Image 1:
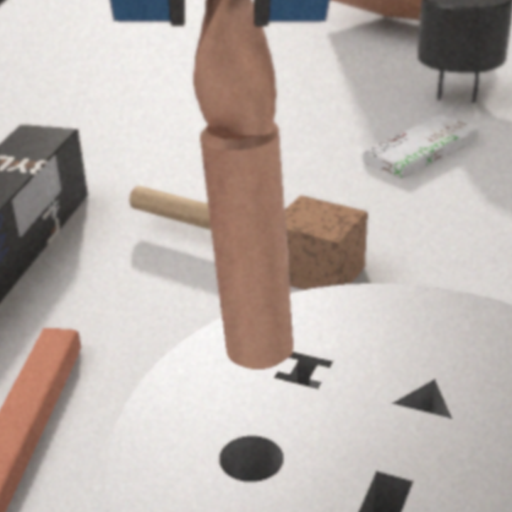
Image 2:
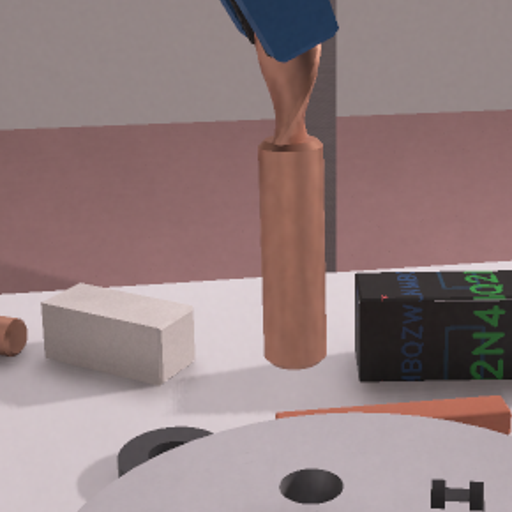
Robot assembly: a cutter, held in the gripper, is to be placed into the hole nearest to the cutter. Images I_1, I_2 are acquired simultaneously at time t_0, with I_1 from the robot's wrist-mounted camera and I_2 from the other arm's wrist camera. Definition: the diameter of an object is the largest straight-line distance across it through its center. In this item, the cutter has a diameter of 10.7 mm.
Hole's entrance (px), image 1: [251, 458]
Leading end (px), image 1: [260, 352]
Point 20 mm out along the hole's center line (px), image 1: [247, 370]
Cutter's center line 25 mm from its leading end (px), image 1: [247, 214]
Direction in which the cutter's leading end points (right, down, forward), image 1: [0.10, 0.81, 0.58]
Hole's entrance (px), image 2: [311, 486]
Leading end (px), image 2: [295, 359]
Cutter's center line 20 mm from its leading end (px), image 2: [293, 247]
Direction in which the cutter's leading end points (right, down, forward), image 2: [0.01, 0.98, 0.21]
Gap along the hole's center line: 26 mm
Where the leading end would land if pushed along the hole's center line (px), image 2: [297, 495]
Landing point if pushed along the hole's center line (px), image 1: [263, 471]
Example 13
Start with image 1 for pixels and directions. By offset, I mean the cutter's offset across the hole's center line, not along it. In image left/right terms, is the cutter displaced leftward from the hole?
No
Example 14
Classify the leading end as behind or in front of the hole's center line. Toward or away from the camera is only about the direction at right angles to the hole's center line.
In front
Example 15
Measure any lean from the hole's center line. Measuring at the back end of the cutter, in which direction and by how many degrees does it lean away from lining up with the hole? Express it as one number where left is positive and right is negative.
+3°
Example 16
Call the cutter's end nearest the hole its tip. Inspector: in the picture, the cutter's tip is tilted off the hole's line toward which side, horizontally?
Right
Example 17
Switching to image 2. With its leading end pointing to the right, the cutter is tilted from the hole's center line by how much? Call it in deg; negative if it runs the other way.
1
